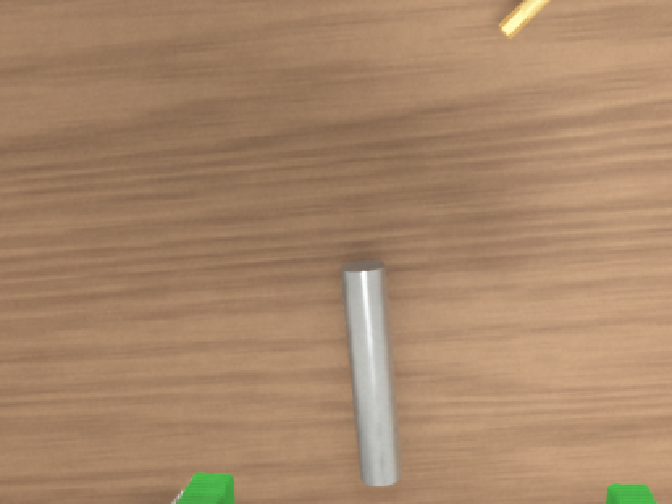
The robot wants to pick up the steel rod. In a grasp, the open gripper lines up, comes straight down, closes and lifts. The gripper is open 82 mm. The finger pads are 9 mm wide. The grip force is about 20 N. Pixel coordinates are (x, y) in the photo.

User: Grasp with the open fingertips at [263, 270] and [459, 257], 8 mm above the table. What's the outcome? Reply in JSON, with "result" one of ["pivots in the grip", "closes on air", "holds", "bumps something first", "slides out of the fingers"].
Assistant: {"result": "holds"}
